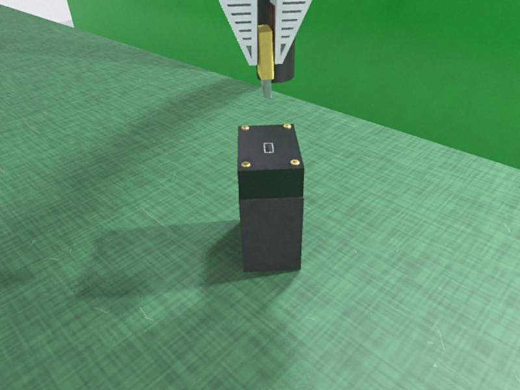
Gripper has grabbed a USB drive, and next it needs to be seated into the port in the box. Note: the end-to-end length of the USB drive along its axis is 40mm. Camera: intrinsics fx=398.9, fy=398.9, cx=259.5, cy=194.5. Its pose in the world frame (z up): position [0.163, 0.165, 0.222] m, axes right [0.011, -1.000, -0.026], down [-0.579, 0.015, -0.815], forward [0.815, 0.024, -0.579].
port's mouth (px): [268, 147]
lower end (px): [266, 94]
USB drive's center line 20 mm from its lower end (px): [265, 62]
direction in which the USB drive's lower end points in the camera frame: [0.05, 0.79, 0.62]
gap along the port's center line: 38 mm
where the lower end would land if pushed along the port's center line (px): [267, 147]
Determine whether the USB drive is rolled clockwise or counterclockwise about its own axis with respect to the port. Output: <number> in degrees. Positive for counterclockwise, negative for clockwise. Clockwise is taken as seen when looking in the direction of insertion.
+7
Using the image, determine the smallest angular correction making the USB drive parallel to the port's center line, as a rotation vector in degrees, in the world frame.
[2, 3, 0]
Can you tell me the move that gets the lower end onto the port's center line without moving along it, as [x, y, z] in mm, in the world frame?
[0.1, -0.8, 0.0]
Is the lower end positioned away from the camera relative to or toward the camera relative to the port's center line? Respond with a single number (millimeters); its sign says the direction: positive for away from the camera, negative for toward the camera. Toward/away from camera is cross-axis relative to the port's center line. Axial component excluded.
0
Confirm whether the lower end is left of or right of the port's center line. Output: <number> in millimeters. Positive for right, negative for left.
-1
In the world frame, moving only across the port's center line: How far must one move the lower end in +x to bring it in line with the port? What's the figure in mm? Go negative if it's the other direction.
0
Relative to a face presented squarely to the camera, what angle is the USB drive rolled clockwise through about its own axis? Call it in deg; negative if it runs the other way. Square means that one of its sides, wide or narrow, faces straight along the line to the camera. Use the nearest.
-9
